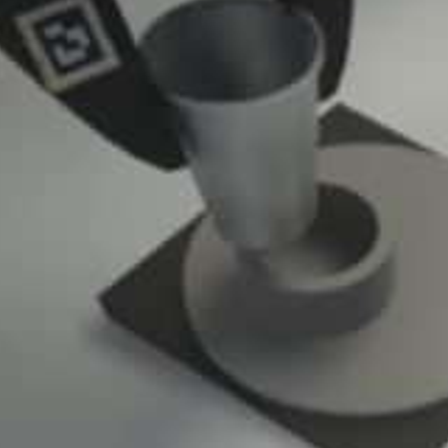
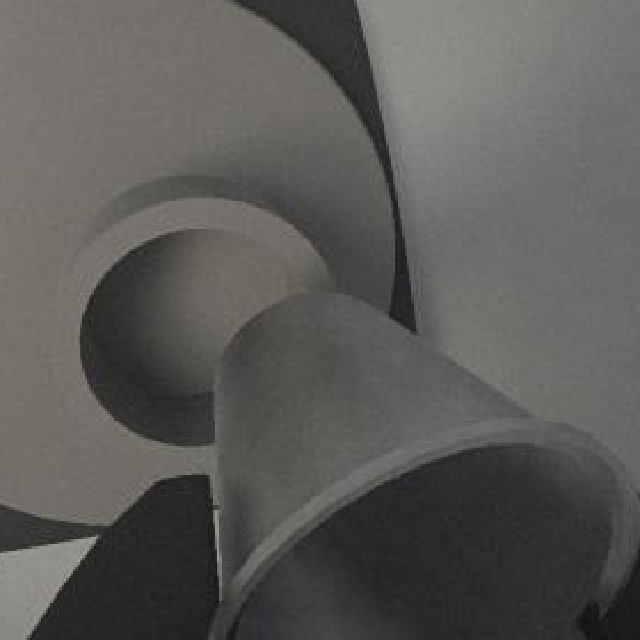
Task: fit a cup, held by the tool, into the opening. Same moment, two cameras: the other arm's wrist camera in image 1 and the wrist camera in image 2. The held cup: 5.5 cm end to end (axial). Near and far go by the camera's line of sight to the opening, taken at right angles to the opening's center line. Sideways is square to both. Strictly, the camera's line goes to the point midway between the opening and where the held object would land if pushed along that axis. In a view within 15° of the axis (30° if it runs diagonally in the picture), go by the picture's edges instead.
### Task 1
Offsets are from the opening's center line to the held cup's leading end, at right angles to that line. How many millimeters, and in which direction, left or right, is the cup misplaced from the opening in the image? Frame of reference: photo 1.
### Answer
14.5 mm, left
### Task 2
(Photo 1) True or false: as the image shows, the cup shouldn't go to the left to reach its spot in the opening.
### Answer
True
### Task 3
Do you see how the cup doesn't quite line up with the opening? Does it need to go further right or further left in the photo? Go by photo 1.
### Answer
It needs to go further right.
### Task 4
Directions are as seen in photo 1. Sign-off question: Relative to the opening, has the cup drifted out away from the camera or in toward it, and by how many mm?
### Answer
In toward the camera, 7.1 mm
